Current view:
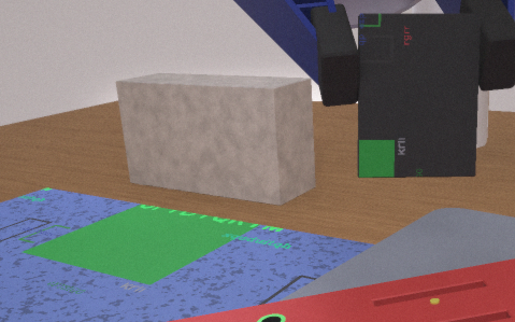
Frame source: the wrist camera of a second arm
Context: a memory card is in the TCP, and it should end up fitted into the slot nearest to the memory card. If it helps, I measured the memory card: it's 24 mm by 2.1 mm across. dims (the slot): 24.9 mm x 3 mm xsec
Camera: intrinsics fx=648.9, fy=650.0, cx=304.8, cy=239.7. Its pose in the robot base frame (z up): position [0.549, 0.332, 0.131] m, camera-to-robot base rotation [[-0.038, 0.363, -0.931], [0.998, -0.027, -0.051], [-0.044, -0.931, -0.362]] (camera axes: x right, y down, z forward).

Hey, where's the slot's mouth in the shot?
[429, 292]
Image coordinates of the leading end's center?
[416, 177]
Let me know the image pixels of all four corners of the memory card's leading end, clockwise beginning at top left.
[357, 177], [472, 176], [475, 176], [359, 178]
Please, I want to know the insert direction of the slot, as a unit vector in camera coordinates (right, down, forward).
[0.16, 0.92, 0.37]
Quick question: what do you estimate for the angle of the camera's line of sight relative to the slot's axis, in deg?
63 degrees
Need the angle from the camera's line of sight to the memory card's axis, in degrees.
87 degrees
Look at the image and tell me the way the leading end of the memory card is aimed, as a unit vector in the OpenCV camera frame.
[0.01, 0.99, 0.15]
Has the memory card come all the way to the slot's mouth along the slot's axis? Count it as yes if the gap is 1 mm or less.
no
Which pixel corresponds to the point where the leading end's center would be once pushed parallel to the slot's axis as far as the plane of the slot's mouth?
[428, 293]
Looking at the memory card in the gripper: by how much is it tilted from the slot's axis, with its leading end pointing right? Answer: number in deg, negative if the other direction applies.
-7
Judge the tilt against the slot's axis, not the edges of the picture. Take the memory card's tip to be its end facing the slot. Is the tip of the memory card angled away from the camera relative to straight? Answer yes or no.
no
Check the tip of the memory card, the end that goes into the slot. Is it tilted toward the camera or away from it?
Toward the camera
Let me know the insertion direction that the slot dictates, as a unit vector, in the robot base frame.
[-0.01, 0.12, -0.99]
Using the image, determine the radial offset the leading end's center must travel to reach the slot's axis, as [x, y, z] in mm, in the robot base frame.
[-0.3, 0.3, 0.0]
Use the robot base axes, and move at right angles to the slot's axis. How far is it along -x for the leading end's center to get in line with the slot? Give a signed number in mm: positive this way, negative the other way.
+0.3
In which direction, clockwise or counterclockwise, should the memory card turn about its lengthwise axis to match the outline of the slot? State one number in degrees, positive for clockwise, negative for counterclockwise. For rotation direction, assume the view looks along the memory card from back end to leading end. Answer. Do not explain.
0
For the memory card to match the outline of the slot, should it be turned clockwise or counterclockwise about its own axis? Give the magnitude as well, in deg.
0 degrees
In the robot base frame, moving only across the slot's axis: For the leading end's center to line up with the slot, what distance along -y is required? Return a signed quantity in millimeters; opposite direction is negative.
-0.3
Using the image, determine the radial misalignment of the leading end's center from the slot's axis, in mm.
0.4 mm
